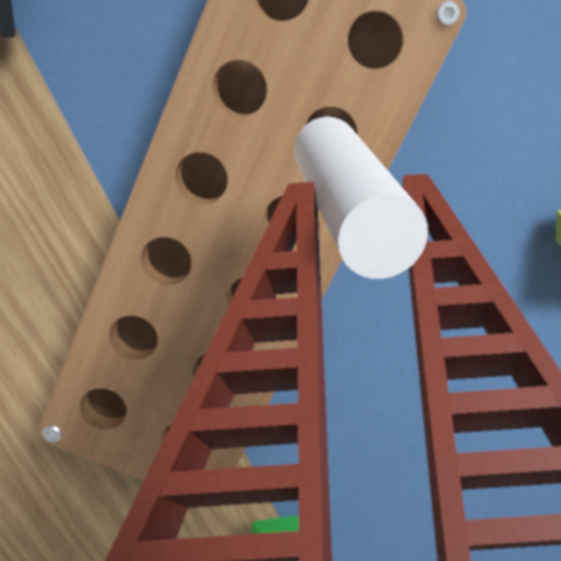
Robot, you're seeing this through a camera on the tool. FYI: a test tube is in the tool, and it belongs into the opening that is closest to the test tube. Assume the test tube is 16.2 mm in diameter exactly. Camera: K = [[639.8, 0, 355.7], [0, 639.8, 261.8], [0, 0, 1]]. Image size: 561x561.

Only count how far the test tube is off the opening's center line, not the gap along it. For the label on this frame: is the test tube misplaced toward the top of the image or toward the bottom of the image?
Top

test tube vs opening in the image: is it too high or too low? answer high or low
high

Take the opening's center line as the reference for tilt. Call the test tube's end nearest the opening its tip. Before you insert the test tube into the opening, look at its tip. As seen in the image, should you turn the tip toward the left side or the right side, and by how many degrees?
The right side, 12.7 degrees

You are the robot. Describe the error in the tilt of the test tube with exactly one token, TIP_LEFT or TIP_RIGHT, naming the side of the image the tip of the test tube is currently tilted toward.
TIP_LEFT

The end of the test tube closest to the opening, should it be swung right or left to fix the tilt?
It should be swung right.

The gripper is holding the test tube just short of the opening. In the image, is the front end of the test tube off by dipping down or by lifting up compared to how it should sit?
up
